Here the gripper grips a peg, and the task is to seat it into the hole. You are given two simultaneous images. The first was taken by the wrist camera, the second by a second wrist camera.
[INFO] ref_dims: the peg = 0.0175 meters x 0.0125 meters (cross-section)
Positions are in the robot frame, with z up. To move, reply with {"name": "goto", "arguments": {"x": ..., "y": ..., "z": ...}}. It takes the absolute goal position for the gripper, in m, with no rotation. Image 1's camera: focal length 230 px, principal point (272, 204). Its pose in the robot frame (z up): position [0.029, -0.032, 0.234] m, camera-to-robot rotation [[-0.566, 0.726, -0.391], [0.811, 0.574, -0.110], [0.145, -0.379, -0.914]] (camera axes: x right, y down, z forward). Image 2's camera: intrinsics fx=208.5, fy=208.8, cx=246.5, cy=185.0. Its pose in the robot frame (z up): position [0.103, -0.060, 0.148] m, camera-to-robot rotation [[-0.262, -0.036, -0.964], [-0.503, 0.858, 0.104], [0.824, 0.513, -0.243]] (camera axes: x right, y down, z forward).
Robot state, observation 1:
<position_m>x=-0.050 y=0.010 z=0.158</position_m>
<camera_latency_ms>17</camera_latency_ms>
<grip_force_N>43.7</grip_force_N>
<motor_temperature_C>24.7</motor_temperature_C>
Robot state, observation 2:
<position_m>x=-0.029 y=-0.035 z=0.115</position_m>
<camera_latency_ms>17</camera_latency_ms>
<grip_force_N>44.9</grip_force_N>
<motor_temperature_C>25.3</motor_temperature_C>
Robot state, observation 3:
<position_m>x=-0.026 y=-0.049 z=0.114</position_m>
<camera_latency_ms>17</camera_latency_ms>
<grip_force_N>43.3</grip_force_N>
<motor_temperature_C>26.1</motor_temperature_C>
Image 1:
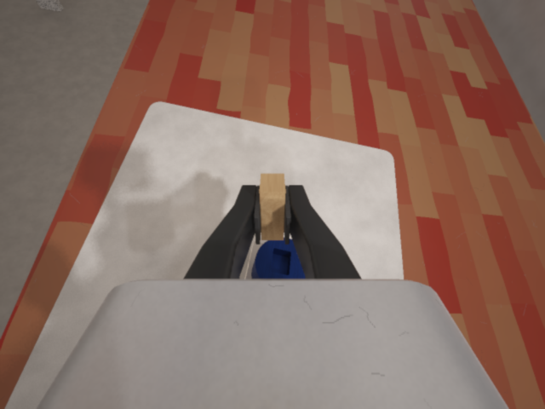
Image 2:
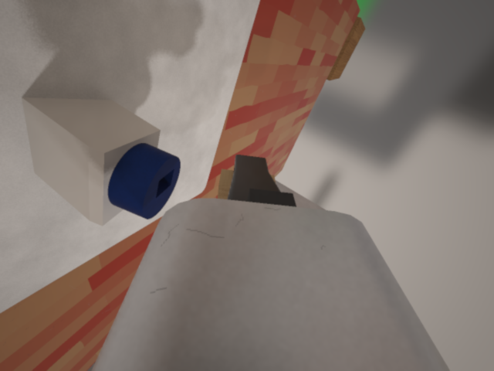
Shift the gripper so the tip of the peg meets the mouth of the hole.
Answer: {"name": "goto", "arguments": {"x": -0.021, "y": -0.033, "z": 0.084}}
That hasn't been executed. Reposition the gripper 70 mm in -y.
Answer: {"name": "goto", "arguments": {"x": -0.026, "y": -0.119, "z": 0.114}}
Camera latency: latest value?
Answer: 17 ms
